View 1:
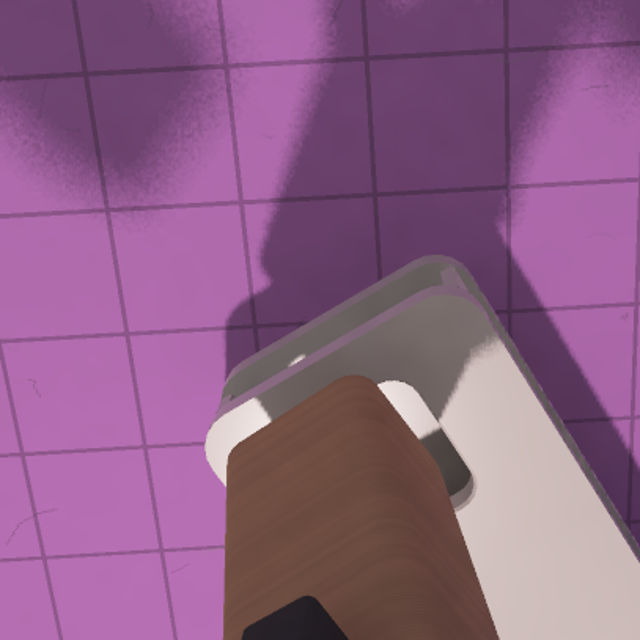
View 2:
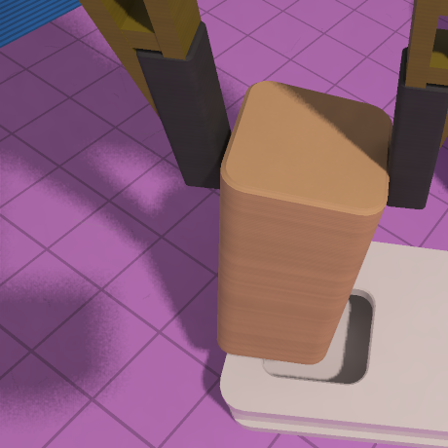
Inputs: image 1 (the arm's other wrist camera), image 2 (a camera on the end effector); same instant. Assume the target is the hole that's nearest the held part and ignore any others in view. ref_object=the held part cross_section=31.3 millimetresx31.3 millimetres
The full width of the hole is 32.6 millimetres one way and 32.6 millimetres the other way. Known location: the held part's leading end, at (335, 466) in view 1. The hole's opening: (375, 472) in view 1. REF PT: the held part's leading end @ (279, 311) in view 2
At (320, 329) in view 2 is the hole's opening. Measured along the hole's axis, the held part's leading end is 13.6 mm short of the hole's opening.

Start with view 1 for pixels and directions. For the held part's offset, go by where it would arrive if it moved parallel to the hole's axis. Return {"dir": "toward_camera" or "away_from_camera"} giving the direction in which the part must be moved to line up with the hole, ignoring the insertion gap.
{"dir": "away_from_camera"}
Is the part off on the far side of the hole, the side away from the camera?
No
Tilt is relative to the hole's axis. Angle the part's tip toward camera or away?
away
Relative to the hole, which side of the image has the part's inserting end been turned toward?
Left
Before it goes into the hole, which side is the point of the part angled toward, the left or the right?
It's angled toward the left.
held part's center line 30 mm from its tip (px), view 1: (355, 581)
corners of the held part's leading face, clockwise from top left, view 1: (222, 455), (358, 367), (442, 476), (314, 556)
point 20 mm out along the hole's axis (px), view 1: (376, 531)
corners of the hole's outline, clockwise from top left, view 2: (280, 278), (375, 290), (365, 385), (258, 373)
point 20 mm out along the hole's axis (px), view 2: (321, 303)
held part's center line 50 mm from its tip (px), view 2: (300, 212)
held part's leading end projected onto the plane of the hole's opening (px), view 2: (282, 329)
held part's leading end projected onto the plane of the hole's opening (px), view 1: (338, 430)
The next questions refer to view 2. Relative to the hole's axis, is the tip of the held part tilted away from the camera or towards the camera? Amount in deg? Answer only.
towards, 2°
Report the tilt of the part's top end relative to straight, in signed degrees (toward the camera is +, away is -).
-2°
